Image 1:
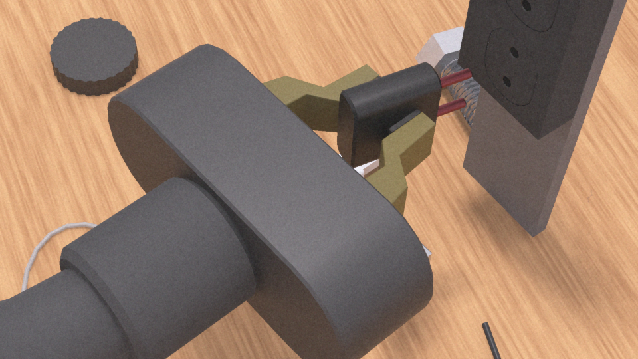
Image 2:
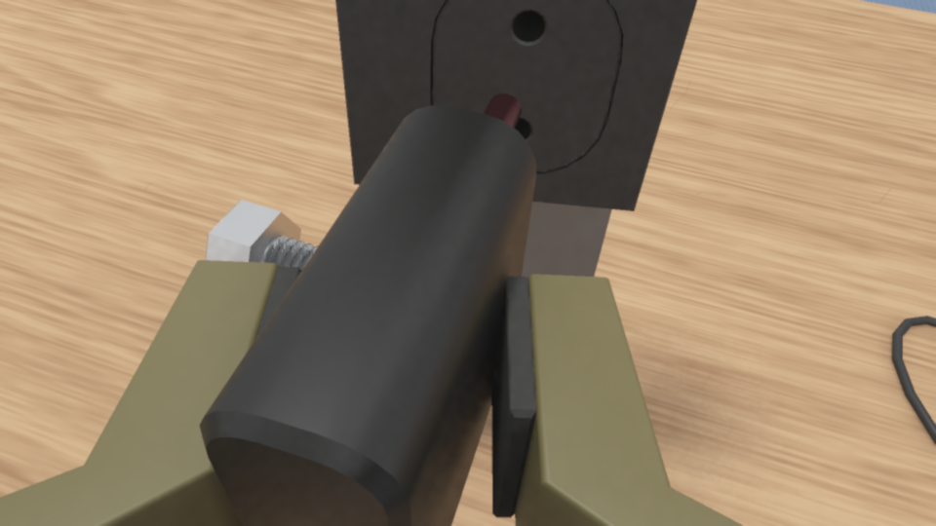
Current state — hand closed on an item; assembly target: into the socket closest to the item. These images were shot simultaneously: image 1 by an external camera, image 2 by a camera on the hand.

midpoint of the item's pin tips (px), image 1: (467, 87)
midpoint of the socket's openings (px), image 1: (510, 67)
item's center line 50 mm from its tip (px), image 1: (360, 126)
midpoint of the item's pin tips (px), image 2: (500, 164)
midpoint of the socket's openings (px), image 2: (522, 83)
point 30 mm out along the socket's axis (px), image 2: (513, 201)
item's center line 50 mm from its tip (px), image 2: (354, 488)
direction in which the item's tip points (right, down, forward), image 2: [0.30, -0.68, 0.67]
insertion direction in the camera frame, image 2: [0.10, -0.71, 0.70]
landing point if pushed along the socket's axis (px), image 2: (509, 81)
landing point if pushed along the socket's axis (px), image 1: (506, 64)
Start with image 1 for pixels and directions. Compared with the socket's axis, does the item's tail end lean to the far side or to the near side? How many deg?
far side, 6°
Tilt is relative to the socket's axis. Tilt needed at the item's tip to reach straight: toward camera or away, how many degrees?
Away, 6°
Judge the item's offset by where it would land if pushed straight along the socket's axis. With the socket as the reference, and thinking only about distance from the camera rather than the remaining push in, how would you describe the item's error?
Further from the camera than the target
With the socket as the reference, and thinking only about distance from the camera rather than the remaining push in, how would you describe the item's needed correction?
Closer to the camera
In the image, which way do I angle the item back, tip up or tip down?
Tip up
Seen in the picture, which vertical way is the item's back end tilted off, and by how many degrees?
Up, 10°
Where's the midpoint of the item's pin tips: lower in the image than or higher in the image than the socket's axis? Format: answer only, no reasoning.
higher
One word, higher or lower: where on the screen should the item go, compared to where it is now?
lower
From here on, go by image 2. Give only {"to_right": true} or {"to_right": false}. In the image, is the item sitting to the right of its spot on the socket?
{"to_right": false}
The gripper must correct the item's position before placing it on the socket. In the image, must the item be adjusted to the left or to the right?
To the right
